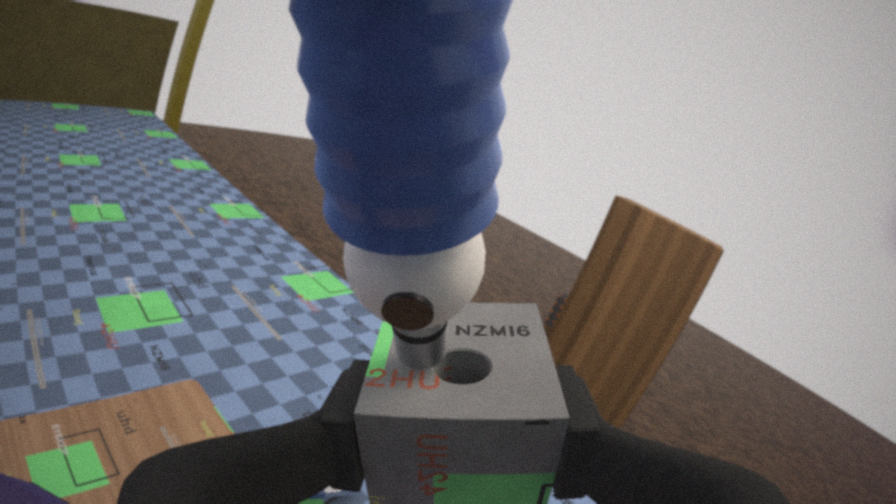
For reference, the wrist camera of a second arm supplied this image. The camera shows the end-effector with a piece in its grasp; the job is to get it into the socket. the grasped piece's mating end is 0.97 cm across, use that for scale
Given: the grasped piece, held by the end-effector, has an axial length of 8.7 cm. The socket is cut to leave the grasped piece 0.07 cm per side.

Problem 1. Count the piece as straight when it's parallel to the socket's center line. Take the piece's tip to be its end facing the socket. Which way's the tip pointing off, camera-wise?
Away from the camera.
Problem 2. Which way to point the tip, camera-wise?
Toward the camera.
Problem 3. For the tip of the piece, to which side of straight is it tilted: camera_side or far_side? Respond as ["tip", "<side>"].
["tip", "far_side"]
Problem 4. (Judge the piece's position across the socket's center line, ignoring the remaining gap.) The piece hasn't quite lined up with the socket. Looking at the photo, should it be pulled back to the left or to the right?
It should be pulled back to the right.
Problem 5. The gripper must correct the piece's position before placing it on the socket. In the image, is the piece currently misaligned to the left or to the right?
To the left
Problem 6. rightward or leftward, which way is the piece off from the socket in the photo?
leftward
